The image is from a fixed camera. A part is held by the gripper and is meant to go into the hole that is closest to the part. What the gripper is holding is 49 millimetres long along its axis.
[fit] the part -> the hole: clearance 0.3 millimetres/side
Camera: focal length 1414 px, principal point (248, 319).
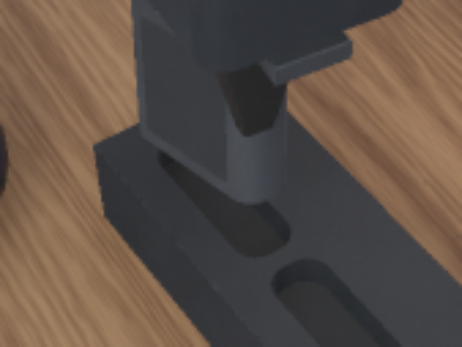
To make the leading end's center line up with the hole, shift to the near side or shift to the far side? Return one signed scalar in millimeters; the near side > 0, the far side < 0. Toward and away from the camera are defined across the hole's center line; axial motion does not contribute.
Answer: -1

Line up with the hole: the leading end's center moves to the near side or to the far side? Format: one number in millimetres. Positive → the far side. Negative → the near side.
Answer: 1

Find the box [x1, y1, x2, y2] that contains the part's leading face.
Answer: [144, 116, 281, 203]

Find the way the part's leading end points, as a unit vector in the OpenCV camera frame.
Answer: [0.01, 0.77, 0.64]

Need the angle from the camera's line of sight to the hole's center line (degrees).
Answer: 42

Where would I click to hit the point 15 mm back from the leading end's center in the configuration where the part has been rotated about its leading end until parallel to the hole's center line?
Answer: (208, 123)

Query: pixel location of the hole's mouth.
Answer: (222, 192)

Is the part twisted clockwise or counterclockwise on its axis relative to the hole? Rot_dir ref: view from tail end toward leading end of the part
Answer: Counterclockwise

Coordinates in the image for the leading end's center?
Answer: (211, 158)

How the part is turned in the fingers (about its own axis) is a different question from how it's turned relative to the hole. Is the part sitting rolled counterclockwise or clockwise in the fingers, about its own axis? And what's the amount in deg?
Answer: 13° counterclockwise

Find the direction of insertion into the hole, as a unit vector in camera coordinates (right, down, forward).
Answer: [0.02, 0.60, 0.80]

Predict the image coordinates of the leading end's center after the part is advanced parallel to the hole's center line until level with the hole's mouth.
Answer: (213, 195)

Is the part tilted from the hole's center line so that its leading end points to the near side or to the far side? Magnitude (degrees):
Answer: 13° to the near side
